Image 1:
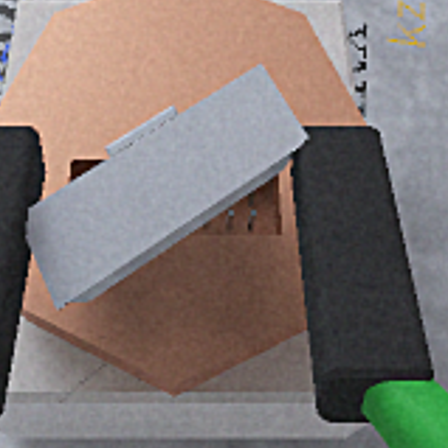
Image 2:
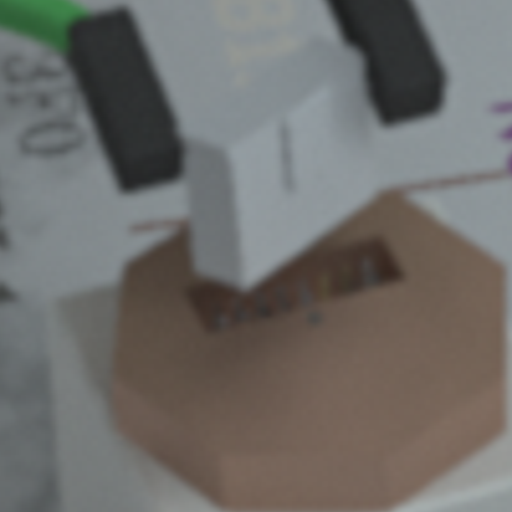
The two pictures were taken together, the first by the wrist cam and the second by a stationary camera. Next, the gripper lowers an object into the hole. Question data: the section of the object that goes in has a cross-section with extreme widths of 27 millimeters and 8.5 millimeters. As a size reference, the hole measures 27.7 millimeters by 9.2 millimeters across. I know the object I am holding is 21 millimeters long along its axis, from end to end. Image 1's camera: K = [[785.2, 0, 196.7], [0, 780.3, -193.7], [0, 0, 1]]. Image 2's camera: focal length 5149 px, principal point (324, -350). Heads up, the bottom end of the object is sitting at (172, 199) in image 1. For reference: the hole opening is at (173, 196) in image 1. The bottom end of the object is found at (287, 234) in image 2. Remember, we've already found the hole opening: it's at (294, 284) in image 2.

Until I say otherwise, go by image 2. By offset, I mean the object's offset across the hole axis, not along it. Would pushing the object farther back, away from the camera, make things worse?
Yes
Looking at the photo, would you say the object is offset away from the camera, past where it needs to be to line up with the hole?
Yes
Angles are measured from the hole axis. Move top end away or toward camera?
toward
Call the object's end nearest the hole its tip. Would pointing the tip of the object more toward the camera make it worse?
Yes
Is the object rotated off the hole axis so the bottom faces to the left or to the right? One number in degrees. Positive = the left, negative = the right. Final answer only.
-3
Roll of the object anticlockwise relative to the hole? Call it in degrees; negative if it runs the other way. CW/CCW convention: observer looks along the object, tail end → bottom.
31
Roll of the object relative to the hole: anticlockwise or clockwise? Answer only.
anticlockwise
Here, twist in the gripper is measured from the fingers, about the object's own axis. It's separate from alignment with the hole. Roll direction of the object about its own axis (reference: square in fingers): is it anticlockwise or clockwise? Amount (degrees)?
31° anticlockwise
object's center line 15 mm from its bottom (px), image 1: (168, 184)
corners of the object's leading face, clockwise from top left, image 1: (57, 230), (246, 109), (283, 170), (89, 301)
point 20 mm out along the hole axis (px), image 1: (171, 139)
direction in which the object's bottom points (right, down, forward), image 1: [0.00, 0.53, 0.85]
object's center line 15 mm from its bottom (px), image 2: (277, 134)
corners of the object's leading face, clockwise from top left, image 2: (195, 272), (327, 179), (377, 196), (245, 291)
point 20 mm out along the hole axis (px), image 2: (290, 167)
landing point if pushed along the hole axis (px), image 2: (288, 272)
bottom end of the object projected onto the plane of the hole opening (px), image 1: (173, 216)
